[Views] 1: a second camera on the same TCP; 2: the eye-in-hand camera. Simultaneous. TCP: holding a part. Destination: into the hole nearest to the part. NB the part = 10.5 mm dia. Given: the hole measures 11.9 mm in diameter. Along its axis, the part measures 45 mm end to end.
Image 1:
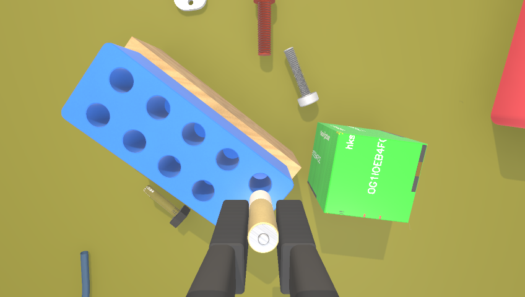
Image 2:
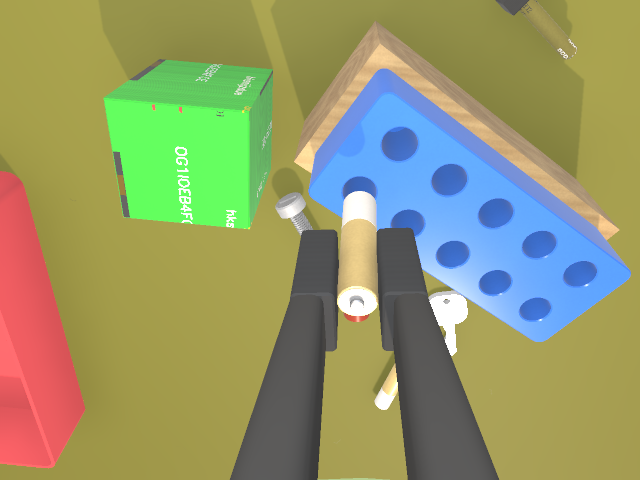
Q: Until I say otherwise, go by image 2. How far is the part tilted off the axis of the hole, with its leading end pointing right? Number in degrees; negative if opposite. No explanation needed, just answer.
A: 1
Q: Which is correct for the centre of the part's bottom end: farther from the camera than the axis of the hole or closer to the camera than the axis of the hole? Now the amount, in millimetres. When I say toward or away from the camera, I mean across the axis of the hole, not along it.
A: Closer, 3.3 mm
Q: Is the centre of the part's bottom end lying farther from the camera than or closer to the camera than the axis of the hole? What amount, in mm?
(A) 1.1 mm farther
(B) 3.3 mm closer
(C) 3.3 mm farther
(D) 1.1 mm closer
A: B
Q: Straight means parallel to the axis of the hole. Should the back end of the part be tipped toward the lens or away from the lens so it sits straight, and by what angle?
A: Toward the lens, 6°
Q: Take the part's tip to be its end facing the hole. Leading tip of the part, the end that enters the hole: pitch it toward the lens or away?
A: Away
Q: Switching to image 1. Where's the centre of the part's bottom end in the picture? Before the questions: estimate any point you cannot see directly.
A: (260, 200)
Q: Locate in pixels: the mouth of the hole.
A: (260, 184)
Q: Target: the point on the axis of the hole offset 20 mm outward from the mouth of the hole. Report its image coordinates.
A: (260, 198)
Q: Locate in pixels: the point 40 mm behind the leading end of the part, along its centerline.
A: (263, 233)
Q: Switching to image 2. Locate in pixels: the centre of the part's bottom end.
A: (359, 204)
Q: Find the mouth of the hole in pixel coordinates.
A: (359, 192)
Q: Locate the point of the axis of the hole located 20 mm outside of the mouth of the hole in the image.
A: (359, 221)
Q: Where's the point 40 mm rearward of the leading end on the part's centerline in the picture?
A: (357, 291)
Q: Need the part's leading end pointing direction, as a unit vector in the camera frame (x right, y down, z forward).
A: [0.08, -0.62, 0.78]
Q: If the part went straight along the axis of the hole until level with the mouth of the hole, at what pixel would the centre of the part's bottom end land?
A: (359, 184)
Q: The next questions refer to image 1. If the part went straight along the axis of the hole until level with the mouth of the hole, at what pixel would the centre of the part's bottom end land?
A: (260, 190)
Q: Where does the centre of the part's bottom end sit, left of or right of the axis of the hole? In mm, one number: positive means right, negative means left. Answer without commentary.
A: -0.1
